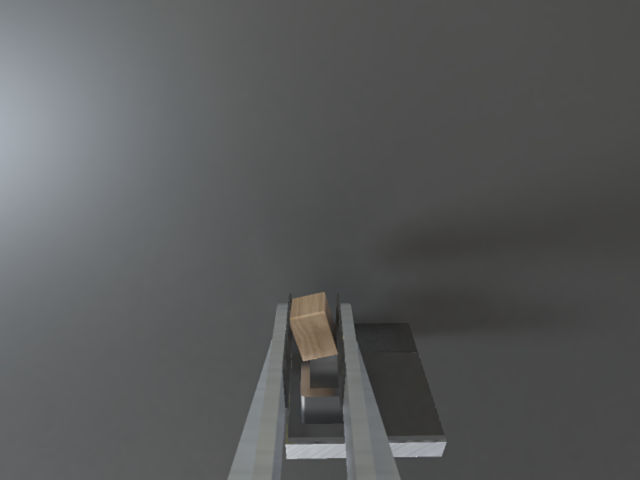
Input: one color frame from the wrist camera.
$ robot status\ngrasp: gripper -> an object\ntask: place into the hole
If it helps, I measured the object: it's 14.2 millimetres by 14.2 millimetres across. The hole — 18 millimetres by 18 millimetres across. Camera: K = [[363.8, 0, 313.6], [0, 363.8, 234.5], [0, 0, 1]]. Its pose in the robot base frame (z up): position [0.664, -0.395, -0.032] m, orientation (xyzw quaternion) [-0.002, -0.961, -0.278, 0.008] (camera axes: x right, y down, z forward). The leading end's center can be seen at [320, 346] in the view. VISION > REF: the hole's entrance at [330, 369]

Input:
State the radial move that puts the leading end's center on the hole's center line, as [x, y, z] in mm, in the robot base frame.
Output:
[-4.3, 0.0, 2.0]

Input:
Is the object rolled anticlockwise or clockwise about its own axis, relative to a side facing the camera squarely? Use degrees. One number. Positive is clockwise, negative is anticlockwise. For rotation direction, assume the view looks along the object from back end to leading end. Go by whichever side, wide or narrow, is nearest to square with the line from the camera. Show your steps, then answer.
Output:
Across its leading end, its midline runs from [305, 349] to [336, 343]
Square to the camera, that would run from [305, 351] to [335, 341]
So it's rolled about 13° clockwise
Answer: 13

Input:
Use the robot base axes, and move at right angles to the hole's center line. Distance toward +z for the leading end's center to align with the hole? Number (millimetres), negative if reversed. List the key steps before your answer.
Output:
Move to the right ≈ 4.4 mm, along [-1.00, 0.00, 0.06]
Move further from the camera ≈ -1.7 mm, along [-0.06, 0.00, -1.00]
z: 4.4 × 0.06 + -1.7 × -1.0 = 2.0 mm
Answer: 2.0

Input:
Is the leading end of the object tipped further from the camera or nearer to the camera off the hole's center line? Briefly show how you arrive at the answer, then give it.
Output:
Leading end at [320, 346]
20 mm back along its center line: [307, 307]
If it were straight, that would be at [321, 311]
The difference has a component of 5.2 px further from the camera
At about 1.82 px/mm, that's 5.2 / 1.82 = 2.9 mm
Its back end leans asin(2.9 / 20) = 8° that way, so its leading end points nearer to the camera
Answer: Nearer

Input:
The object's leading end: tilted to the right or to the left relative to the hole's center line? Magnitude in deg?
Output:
16° right

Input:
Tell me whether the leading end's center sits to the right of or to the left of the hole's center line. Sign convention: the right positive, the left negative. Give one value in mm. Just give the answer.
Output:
-4.4

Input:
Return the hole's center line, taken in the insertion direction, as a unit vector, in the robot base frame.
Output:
[0.00, 1.00, 0.00]

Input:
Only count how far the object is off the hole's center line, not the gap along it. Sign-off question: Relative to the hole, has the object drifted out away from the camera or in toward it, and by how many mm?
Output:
Out away from the camera, 1.7 mm

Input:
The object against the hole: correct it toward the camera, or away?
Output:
toward the camera
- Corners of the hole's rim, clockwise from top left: [309, 352], [349, 352], [354, 387], [309, 388]
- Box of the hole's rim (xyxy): [309, 352, 354, 388]
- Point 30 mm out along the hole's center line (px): [332, 318]
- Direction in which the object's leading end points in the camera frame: [0.26, 0.89, 0.38]
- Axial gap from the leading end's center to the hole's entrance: 12.0 mm
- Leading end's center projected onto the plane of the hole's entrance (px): [320, 365]
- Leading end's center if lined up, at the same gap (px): [331, 350]
